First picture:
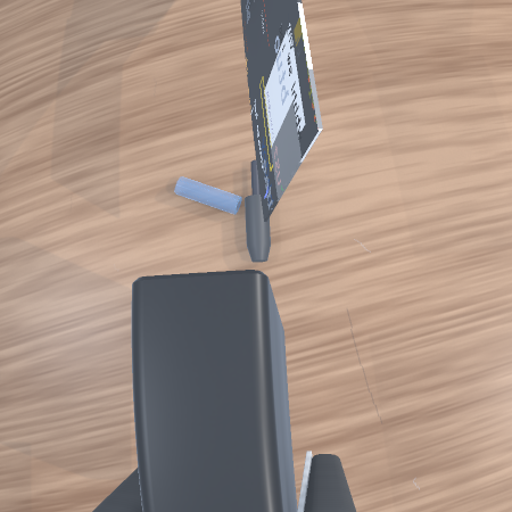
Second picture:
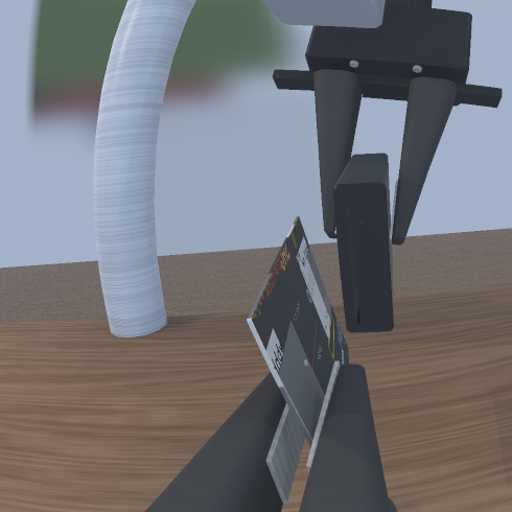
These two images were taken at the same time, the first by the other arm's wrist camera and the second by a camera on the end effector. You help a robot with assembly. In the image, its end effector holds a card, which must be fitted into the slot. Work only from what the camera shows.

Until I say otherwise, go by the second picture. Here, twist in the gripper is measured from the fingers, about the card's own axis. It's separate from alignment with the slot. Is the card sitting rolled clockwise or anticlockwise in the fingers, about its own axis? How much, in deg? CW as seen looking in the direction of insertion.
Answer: 16° anticlockwise

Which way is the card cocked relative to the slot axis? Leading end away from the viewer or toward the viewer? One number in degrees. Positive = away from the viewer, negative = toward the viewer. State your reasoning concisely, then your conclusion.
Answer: Leading end at (322, 285)
50 mm back along its center line: (316, 352)
If it were straight, that would be at (298, 365)
The difference has a component of 16.6 px toward the viewer
At about 3.03 px/mm, that's 16.6 / 3.03 = 5.5 mm
Its back end leans asin(5.5 / 50) = 6° that way, so its leading end points away from the viewer
Final answer: 6

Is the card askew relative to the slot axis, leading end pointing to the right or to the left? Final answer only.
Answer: Left

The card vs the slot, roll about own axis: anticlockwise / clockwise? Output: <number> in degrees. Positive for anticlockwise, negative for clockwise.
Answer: 14

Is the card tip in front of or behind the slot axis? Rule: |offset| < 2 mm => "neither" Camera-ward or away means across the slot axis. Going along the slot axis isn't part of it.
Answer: neither

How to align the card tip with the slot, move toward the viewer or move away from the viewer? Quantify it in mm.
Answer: 1.4 mm away
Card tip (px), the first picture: (286, 186)
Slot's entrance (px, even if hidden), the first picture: (252, 311)
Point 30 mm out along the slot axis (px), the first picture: (250, 184)
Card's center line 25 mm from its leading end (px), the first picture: (273, 91)
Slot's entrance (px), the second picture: (352, 267)
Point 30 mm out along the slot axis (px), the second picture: (346, 299)
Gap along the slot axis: 27.2 mm
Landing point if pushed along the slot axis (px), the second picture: (331, 258)
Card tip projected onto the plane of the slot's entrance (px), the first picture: (291, 305)
